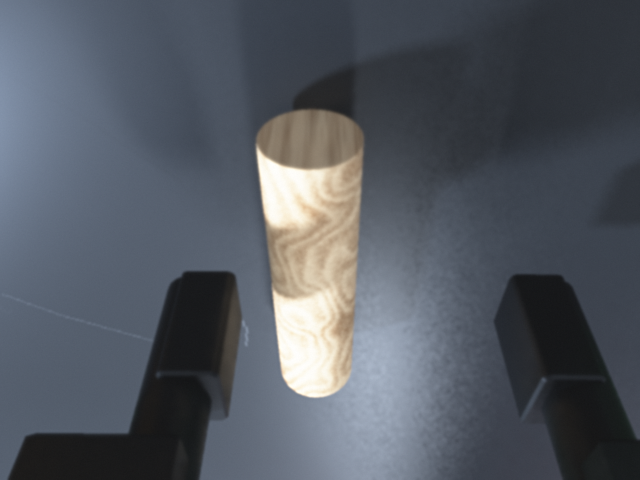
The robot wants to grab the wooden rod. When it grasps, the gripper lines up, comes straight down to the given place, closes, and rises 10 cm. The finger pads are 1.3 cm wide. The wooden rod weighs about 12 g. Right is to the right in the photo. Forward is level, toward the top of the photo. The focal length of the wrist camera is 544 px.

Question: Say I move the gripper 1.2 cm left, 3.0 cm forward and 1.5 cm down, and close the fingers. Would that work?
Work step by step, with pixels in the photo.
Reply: Open fingertips: (169, 131) and (457, 134)
Their height above the table: 0.3 cm
Way in: clear.
The fingers overlap it by 1.5 cm from their tips.
Width at the pads: 1.8 cm
Once gripped, the pads press on it head-on.
Weight: about 12 g
Center of mass: (313, 275), 3.3 cm horizontally from the middle of where it's gripped
The pads can hold that.
Answer: Yes.

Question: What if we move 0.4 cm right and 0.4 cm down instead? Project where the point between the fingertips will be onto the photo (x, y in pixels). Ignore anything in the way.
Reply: (385, 282)
